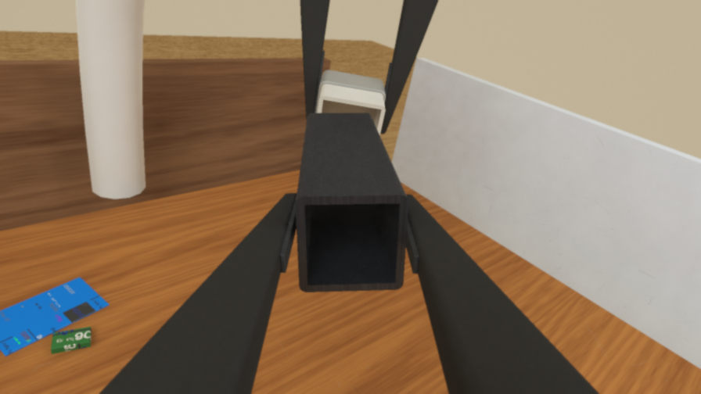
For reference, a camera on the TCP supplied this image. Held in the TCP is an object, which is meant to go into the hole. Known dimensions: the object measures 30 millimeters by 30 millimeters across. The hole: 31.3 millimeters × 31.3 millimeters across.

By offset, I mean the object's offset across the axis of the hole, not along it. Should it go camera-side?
No.
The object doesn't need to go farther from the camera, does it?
Yes, it does.
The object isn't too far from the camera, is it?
No, it isn't.
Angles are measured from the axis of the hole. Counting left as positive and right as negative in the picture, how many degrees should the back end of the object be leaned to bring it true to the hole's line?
3.5°
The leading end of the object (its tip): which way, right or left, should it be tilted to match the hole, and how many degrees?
Right, 3.5°
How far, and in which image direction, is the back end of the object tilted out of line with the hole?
3.5° to the right
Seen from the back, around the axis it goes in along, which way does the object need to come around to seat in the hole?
Clockwise
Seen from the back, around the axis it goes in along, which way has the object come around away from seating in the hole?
Counterclockwise
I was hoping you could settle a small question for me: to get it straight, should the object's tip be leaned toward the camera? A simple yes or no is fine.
Yes
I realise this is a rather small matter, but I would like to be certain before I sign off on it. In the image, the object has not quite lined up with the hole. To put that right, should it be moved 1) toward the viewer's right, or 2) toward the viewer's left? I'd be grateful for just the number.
1
